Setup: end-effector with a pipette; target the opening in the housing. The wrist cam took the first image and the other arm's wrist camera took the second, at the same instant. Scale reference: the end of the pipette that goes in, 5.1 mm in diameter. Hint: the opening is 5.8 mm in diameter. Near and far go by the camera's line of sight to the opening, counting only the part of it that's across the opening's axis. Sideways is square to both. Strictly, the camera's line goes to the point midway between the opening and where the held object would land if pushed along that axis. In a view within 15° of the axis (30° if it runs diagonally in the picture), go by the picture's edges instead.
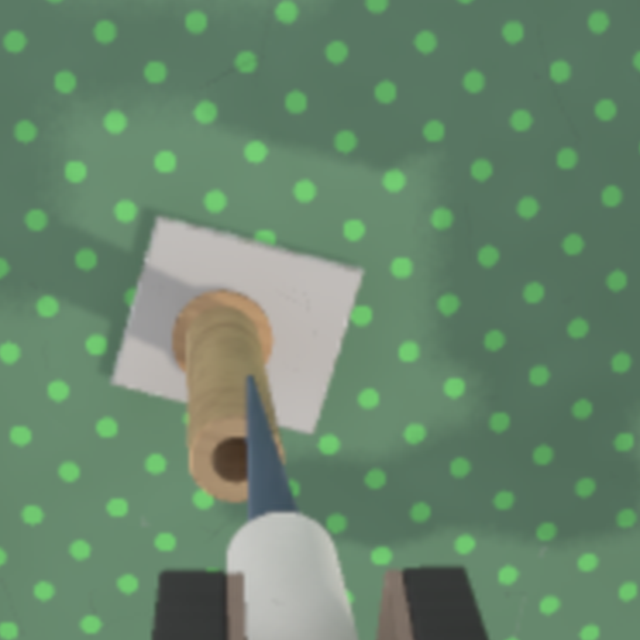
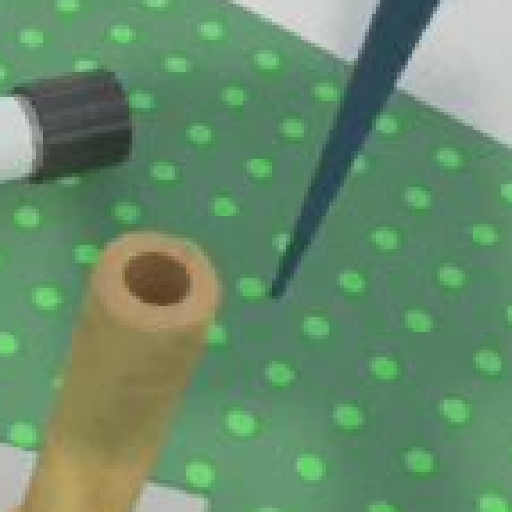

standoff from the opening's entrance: 0 mm
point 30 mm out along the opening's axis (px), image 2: (248, 19)
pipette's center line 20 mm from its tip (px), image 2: (348, 134)
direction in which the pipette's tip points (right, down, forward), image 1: [0.00, -0.05, 1.00]
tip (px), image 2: (274, 295)
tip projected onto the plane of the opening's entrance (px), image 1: (250, 379)
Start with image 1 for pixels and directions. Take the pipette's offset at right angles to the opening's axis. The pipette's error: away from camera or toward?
Toward the camera.
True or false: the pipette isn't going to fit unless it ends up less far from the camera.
False
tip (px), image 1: (250, 379)
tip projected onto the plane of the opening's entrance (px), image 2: (274, 296)
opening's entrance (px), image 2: (157, 278)
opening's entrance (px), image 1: (236, 459)
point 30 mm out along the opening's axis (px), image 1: (249, 566)
